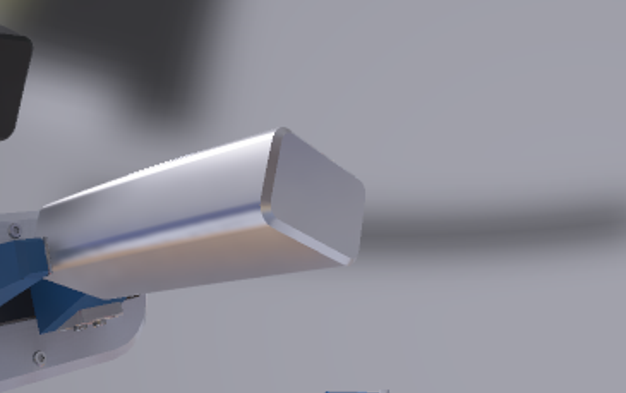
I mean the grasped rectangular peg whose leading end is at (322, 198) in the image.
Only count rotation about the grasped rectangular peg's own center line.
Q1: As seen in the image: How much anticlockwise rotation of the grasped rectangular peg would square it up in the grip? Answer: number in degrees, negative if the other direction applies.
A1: 23.6

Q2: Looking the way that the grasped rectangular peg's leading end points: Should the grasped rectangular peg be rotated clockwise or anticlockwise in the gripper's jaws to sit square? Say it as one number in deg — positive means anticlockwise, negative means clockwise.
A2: -23.6

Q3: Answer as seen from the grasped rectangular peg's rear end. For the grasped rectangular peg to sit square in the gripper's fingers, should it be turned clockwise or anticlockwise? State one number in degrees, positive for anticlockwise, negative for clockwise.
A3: -23.6

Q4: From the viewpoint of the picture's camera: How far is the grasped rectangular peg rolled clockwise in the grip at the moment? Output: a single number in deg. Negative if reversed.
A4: 23.6
